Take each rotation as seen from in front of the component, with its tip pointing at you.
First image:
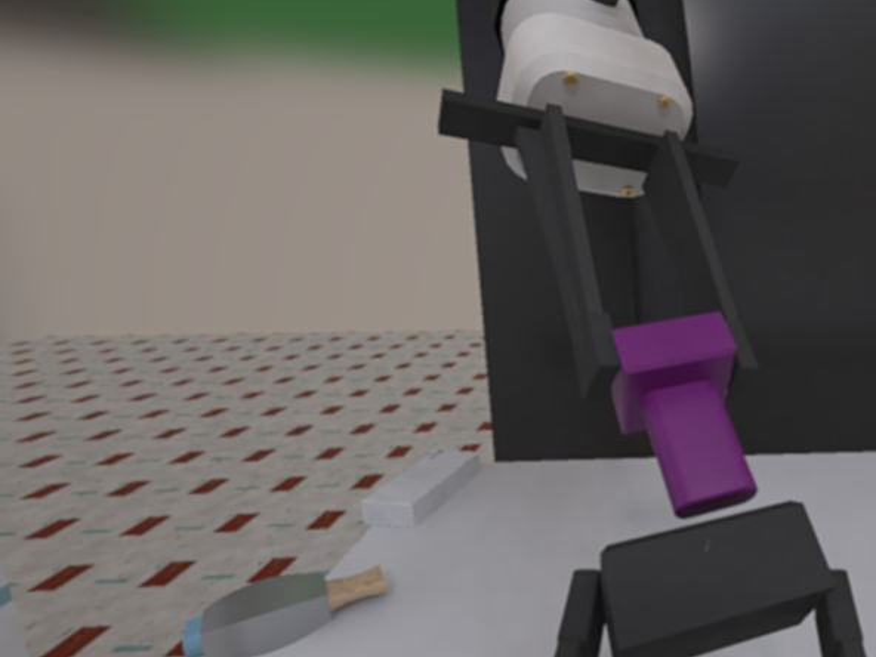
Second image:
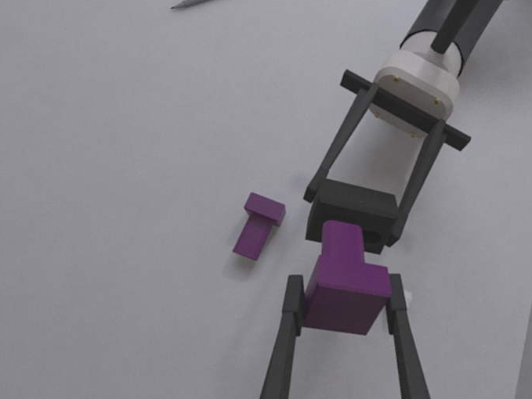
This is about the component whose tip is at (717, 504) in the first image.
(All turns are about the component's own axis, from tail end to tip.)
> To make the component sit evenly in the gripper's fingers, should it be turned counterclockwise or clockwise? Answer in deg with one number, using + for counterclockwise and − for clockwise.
-17.1
